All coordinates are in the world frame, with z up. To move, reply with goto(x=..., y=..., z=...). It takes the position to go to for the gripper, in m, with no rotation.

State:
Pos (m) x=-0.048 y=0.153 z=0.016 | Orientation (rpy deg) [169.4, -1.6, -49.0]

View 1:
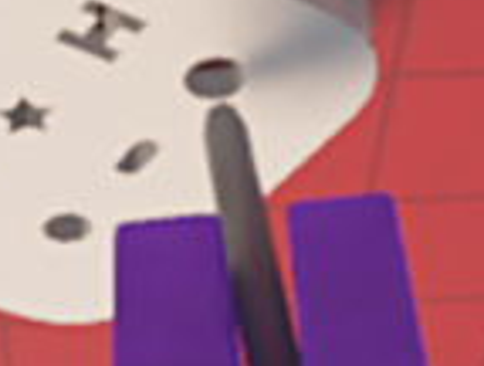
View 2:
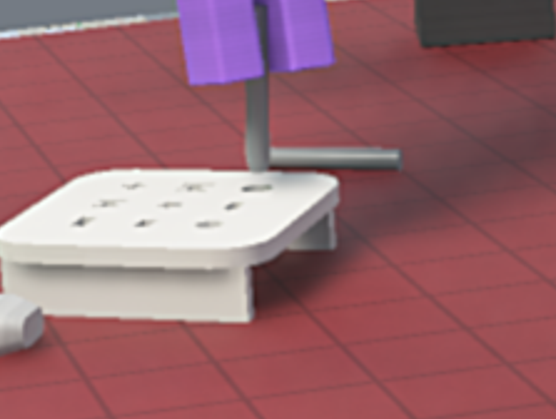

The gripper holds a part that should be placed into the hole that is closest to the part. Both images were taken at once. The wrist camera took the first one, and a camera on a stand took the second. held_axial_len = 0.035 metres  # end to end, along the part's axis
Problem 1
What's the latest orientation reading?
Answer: [169.4, -1.6, -49.0]
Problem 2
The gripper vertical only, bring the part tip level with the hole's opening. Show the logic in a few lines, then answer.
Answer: Now at x=-0.048 y=0.153 z=0.016
Move by x=0.000 y=0.000 z=-0.004
x: -0.048 + 0.000 = -0.048
y: 0.153 + 0.000 = 0.153
z: 0.016 - 0.004 = 0.012
Final answer: goto(x=-0.048, y=0.153, z=0.012)
